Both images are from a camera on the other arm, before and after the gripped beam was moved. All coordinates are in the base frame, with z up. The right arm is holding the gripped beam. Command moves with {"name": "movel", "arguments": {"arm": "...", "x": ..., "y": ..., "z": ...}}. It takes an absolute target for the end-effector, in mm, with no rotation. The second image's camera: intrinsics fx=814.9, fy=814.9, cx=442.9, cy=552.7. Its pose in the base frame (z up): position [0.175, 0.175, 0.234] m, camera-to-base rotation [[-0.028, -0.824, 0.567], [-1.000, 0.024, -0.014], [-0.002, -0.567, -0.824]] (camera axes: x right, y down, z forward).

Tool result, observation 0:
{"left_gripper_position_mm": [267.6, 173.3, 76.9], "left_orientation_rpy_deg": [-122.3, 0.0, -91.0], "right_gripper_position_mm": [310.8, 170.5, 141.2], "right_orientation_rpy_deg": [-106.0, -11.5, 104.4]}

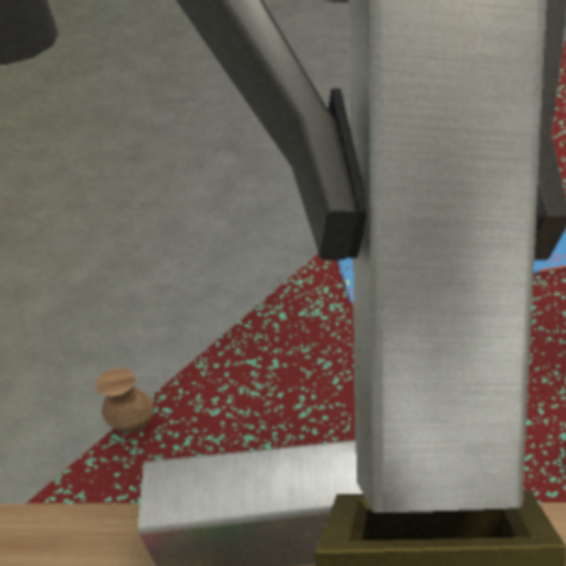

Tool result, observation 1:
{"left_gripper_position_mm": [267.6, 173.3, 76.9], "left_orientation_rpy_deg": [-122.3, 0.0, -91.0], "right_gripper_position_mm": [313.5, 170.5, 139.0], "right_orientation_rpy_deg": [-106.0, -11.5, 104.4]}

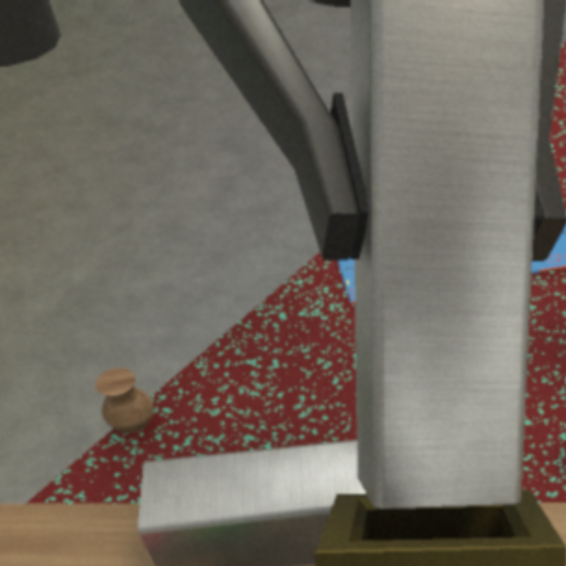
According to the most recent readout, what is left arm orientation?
[-122.3, 0.0, -91.0]
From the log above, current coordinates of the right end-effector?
[313.5, 170.5, 139.0]
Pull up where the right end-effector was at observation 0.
[310.8, 170.5, 141.2]
